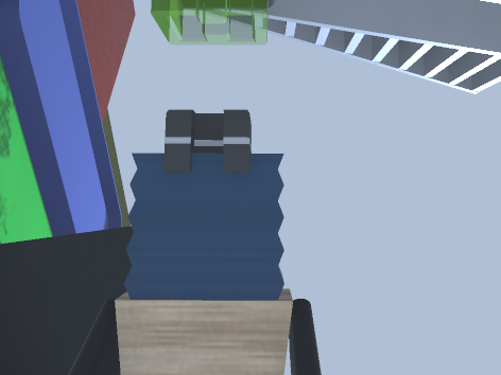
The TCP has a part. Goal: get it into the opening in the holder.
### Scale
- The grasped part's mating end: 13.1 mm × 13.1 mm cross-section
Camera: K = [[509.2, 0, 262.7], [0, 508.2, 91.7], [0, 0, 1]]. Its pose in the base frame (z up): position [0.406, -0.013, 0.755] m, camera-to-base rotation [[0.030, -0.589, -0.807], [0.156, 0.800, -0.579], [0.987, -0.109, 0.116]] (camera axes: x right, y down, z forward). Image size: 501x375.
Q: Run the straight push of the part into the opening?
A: Yes. It's lined up and straight, so guide it straight in.
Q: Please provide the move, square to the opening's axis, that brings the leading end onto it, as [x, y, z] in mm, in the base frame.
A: [0.0, 0.0, 0.0]
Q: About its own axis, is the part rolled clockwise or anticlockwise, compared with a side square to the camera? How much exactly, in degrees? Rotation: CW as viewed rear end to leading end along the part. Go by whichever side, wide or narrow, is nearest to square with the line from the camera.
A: 6° anticlockwise
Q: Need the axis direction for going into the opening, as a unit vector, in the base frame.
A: [0.42, -0.90, 0.13]
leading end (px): [212, 115]
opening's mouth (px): [214, 29]
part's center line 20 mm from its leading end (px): [209, 237]
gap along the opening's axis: 15.3 mm
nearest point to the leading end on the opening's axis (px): [212, 115]
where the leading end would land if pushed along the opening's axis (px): [214, 29]
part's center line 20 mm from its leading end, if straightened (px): [209, 237]
